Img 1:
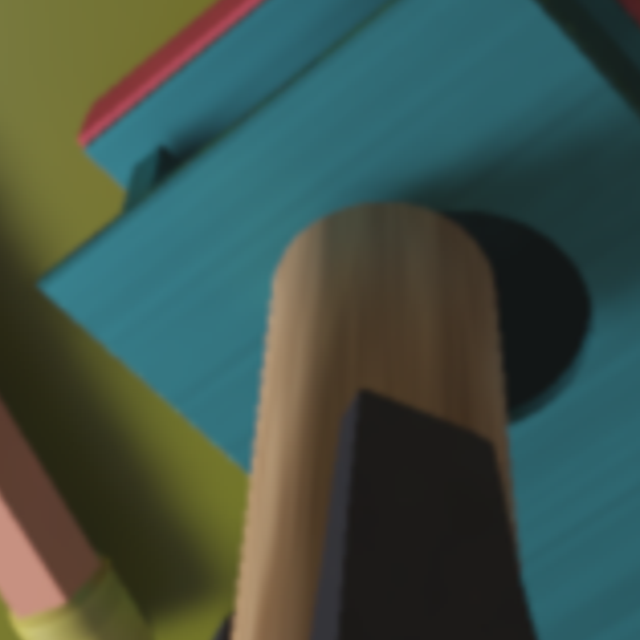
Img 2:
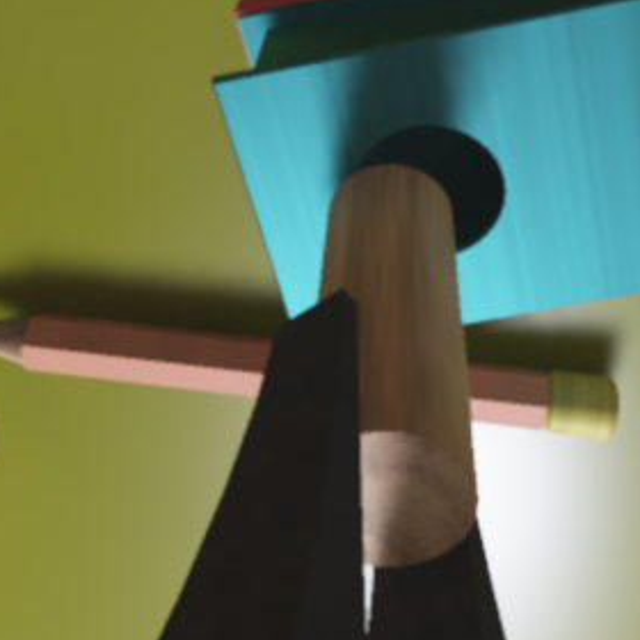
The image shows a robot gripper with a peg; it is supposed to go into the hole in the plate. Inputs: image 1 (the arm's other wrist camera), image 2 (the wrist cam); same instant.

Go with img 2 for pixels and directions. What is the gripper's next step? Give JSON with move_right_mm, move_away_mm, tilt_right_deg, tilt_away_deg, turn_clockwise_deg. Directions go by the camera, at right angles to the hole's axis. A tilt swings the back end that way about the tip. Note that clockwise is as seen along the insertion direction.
{"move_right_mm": 4.6, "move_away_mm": -3.2, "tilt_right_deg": 0, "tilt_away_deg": 0, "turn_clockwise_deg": 0}
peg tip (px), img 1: (383, 297)
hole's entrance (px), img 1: (459, 326)
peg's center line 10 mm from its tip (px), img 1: (383, 384)
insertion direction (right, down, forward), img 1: [0.01, -0.45, 0.89]
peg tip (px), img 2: (389, 219)
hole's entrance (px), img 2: (428, 194)
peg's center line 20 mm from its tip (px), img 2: (388, 324)
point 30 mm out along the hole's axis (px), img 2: (437, 362)
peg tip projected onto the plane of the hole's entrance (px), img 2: (389, 218)
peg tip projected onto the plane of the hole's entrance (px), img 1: (383, 296)

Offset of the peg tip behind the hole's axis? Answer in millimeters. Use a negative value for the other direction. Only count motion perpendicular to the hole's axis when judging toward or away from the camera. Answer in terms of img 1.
-2.5

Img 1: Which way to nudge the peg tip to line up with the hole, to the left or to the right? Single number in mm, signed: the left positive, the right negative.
-5.0

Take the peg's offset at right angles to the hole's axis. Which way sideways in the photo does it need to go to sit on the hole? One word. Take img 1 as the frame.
right
